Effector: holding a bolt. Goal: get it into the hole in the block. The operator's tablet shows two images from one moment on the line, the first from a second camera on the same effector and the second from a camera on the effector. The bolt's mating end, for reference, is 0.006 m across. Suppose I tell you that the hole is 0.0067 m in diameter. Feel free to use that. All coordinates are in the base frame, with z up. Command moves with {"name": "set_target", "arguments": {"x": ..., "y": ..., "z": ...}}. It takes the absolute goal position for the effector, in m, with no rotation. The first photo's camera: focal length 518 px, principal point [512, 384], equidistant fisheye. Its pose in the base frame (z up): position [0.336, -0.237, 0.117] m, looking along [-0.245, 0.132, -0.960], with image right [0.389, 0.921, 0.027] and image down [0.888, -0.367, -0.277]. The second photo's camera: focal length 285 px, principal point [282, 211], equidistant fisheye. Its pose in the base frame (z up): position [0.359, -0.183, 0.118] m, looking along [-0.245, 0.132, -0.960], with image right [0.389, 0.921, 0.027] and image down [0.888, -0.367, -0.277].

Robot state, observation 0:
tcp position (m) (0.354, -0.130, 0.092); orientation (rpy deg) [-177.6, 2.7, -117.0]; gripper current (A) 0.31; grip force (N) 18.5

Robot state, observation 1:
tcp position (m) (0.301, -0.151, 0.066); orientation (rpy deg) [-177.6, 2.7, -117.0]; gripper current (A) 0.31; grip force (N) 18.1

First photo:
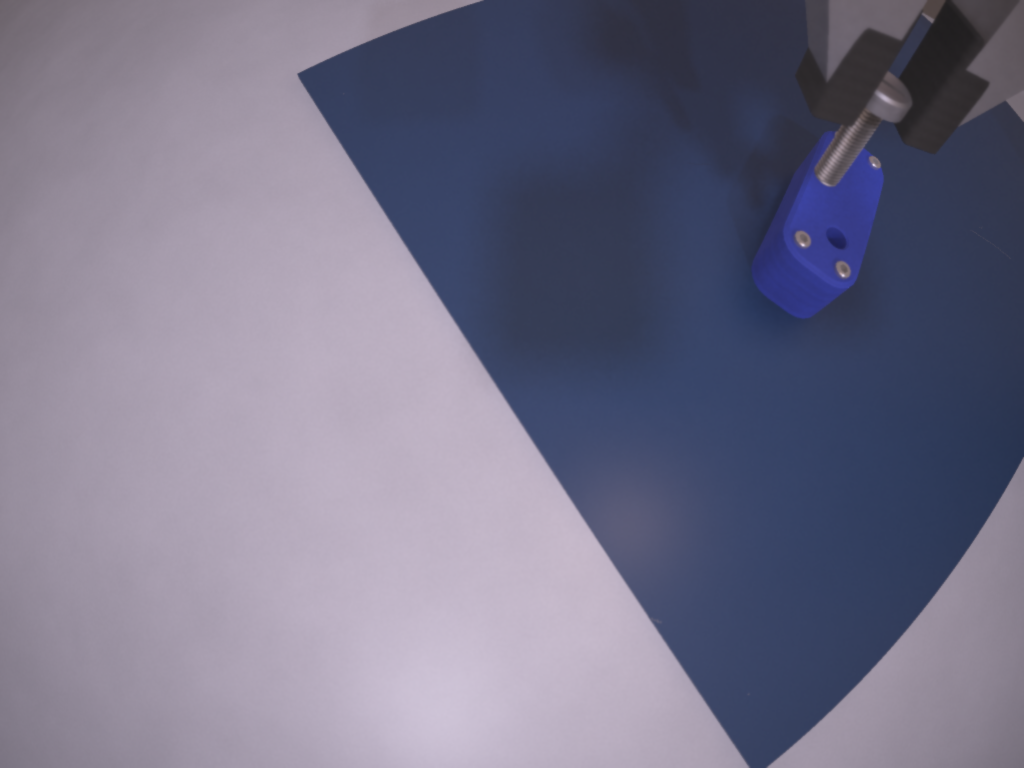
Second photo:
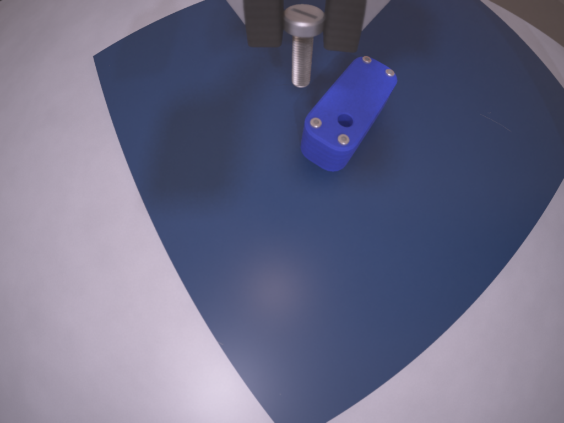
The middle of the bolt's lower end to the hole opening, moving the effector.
{"name": "set_target", "arguments": {"x": 0.306, "y": -0.130, "z": 0.040}}
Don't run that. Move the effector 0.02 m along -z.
{"name": "set_target", "arguments": {"x": 0.301, "y": -0.151, "z": 0.046}}
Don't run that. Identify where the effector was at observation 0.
(0.354, -0.130, 0.092)
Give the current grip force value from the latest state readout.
18.1 N
